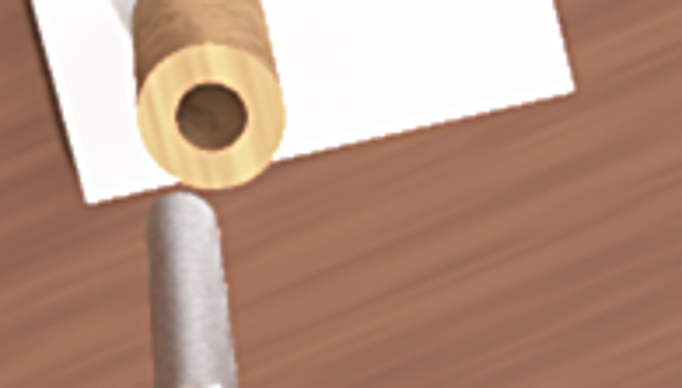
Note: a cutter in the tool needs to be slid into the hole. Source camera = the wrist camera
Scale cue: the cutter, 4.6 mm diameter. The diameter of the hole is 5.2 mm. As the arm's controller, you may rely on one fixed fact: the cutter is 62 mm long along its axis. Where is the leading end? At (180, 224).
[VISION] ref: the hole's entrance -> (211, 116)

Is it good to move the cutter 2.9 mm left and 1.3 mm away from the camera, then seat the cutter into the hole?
No. That move goes the wrong way. Move the cutter 2.9 mm right and 1.3 mm away from the camera. Then guide it straight in.

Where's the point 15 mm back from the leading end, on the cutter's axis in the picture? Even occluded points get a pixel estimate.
(190, 324)

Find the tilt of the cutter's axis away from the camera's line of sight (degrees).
21.9

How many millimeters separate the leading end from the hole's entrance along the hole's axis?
22.5 mm

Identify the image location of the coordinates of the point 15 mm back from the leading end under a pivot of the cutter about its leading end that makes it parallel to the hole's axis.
(190, 324)

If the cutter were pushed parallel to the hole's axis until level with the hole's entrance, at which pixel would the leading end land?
(169, 104)

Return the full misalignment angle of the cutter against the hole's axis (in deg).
0.0
